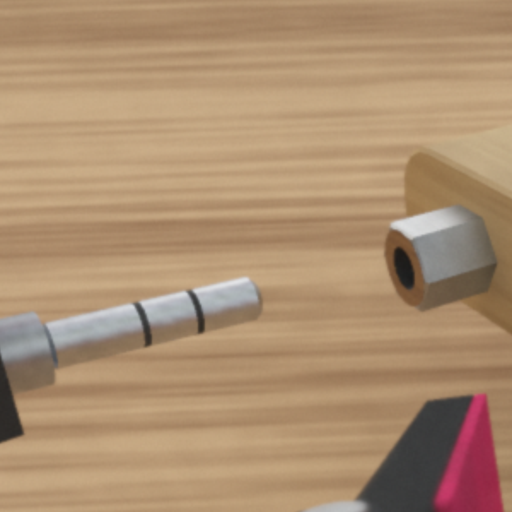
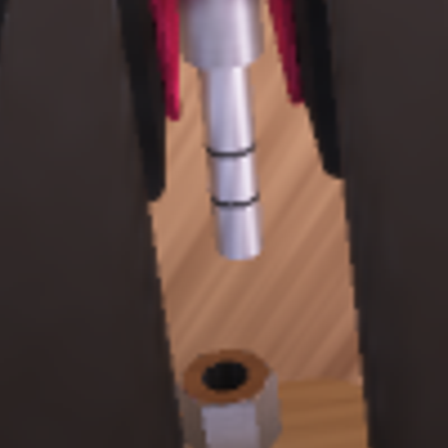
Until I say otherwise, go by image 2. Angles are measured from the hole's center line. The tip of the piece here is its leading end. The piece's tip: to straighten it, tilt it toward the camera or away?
Toward, by 2°.

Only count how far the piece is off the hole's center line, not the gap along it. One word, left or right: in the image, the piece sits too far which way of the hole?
right
